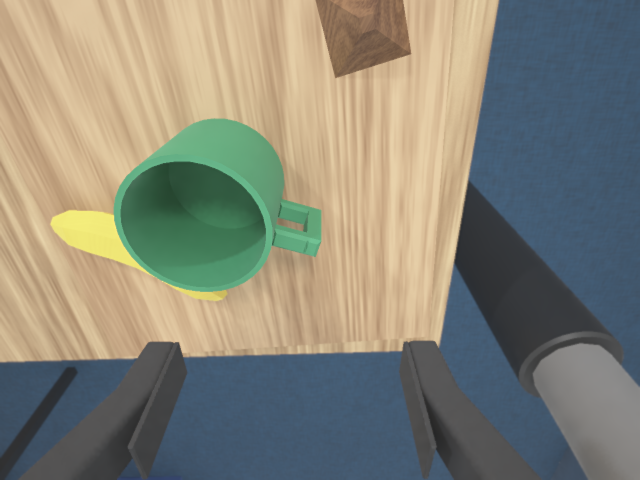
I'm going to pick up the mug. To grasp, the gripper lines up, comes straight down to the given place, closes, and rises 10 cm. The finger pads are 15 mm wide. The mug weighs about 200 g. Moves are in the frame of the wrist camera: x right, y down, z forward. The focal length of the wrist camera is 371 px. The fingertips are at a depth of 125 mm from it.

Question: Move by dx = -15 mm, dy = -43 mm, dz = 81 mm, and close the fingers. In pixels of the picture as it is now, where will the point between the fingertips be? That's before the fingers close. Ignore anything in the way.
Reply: [276, 234]

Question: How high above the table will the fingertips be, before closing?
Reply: 70 mm

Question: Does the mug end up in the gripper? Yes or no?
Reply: Yes

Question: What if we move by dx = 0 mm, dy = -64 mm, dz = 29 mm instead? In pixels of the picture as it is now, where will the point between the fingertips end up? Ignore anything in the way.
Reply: [297, 179]

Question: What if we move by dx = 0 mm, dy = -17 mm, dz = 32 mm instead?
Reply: [297, 293]

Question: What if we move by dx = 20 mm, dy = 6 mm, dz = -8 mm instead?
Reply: [354, 385]

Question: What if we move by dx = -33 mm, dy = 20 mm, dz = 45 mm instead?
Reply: [228, 370]
